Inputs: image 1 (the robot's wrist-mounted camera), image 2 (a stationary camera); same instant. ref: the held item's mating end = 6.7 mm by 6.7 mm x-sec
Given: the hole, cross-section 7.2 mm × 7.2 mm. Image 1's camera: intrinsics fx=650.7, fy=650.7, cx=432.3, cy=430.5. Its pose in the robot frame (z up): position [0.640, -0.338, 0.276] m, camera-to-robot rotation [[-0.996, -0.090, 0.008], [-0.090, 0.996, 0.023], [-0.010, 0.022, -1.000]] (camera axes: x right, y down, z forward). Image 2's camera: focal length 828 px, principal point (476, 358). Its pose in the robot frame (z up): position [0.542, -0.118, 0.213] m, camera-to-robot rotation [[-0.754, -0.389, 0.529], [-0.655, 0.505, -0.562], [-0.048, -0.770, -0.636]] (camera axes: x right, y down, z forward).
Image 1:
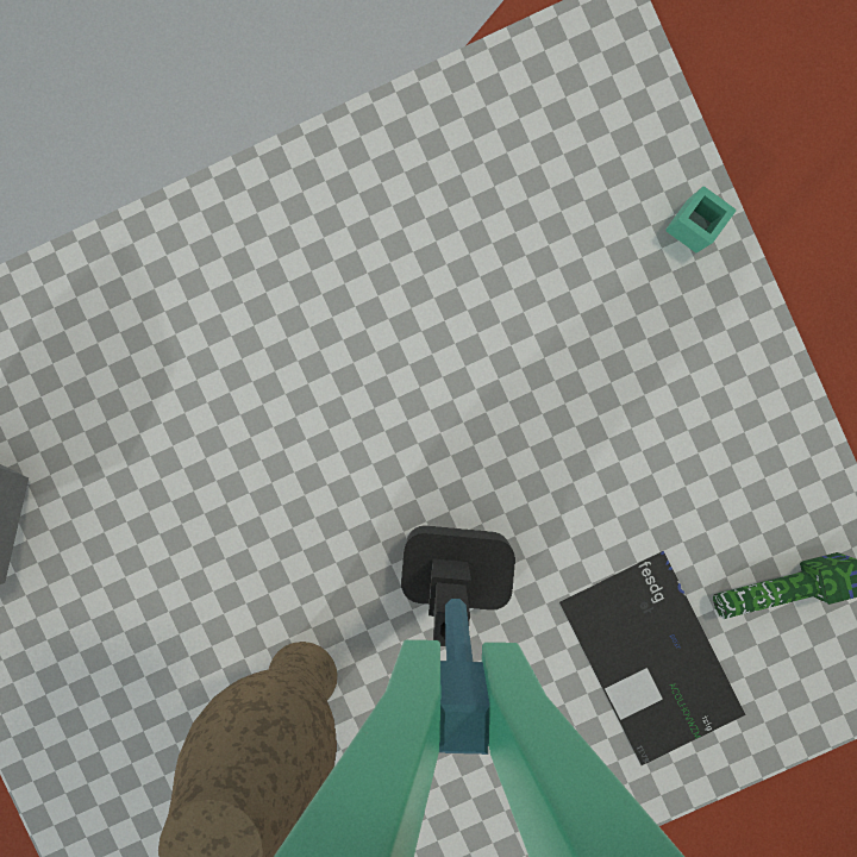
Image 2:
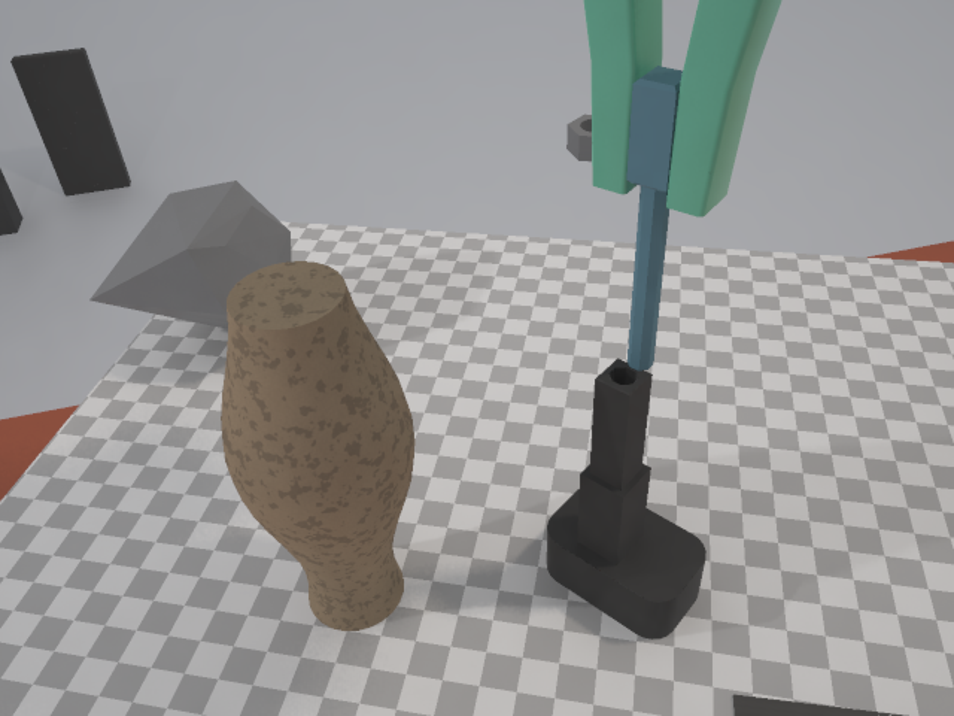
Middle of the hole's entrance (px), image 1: (451, 630)
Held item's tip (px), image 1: (455, 608)
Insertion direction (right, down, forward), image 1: [0.01, -0.02, 1.00]
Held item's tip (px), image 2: (640, 362)
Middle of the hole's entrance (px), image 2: (623, 375)
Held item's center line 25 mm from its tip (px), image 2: (646, 288)
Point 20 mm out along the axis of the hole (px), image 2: (628, 316)
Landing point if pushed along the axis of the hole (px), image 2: (640, 362)
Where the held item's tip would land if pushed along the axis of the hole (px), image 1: (455, 608)
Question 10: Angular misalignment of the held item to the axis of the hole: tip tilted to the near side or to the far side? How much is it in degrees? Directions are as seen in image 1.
Near side, 1 degree
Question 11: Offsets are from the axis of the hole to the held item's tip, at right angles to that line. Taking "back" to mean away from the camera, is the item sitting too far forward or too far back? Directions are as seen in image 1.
too far forward
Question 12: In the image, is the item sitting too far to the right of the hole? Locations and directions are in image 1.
Yes
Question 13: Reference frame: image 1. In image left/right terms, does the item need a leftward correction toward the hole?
Yes
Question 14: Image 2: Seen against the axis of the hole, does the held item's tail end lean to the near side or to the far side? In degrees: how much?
Near side, 1 degree
